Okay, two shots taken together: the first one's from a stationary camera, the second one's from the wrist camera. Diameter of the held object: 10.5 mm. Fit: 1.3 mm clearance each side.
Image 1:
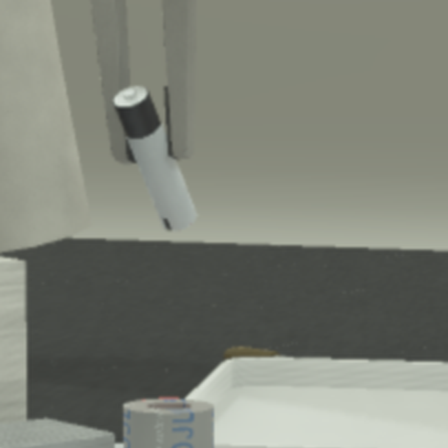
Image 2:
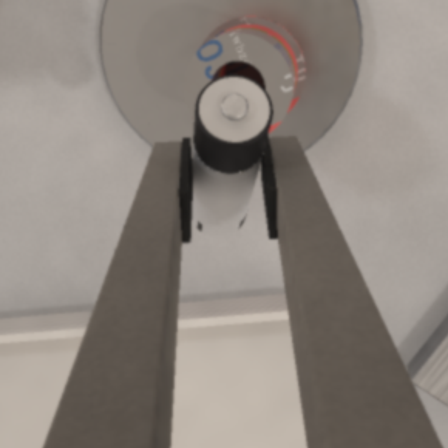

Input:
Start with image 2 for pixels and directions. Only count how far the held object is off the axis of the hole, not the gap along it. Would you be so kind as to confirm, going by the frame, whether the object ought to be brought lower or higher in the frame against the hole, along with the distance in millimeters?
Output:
Higher, 15.0 mm
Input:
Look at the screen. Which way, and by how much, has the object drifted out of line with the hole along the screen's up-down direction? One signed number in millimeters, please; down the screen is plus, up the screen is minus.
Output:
+15.0 mm
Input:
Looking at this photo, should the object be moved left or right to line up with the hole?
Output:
It should be moved left.
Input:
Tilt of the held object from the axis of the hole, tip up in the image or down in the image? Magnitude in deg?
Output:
down, 34°
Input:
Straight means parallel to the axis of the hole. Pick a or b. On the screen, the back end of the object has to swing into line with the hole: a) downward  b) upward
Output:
a
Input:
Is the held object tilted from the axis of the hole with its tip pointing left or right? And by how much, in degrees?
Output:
left, 9°
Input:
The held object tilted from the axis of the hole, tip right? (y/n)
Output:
no
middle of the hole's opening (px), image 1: (169, 405)
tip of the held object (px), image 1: (180, 220)
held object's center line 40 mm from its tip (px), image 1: (135, 108)
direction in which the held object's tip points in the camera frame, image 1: [0.21, 0.74, 0.64]
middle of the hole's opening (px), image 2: (237, 88)
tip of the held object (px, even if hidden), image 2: (217, 210)
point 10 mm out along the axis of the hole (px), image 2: (233, 94)
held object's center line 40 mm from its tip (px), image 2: (232, 121)
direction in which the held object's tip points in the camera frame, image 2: [-0.03, 0.32, 0.95]
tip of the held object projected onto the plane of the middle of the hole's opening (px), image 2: (245, 151)
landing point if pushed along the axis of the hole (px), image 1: (179, 397)
